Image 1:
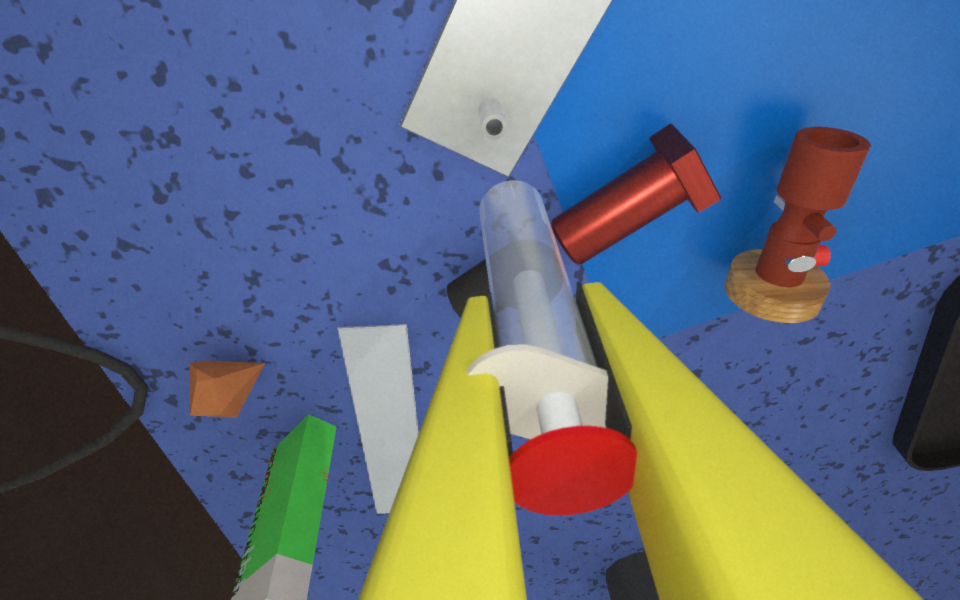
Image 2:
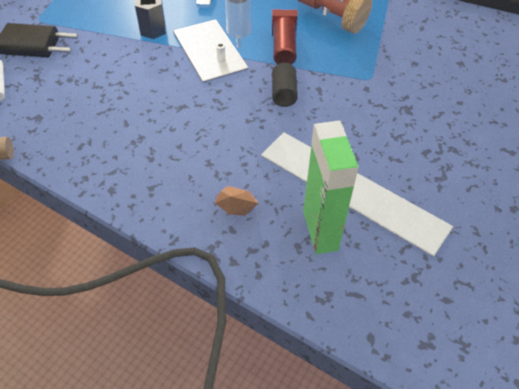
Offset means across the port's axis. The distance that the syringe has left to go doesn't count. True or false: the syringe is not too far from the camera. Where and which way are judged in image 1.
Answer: False
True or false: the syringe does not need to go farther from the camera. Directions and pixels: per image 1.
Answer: True
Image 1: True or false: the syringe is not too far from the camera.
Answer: False
